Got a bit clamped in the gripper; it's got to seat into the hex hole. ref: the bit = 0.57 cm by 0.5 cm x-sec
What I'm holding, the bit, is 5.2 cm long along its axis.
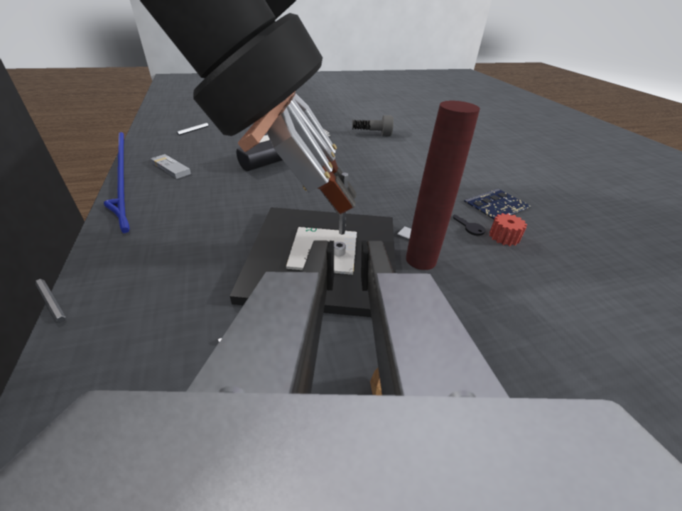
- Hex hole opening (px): (339, 245)
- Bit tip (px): (341, 233)
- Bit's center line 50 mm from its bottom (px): (344, 176)
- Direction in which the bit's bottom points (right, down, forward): [-0.04, 0.79, 0.62]
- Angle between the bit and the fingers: 35°
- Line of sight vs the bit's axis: 56°
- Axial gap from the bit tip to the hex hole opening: 11.1 mm
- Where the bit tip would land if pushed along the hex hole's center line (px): (341, 244)
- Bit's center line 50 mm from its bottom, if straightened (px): (345, 177)
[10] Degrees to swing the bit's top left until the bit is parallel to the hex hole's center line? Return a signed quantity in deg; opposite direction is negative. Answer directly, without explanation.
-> 0
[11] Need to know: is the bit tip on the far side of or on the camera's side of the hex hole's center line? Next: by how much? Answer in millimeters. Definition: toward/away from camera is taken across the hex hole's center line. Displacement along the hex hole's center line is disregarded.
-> Far side, 1.7 mm
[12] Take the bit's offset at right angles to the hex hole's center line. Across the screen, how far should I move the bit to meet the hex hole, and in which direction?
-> 1.5 mm to the left
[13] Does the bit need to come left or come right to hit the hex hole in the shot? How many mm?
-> Left, 1.5 mm
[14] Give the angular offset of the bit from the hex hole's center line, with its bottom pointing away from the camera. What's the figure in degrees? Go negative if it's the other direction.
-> -1
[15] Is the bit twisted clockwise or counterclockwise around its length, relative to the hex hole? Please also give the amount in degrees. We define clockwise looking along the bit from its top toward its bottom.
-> Can't tell exactly from this view: probably between 45° clockwise and 11° counterclockwise. I'd look again from closer, or from another side.
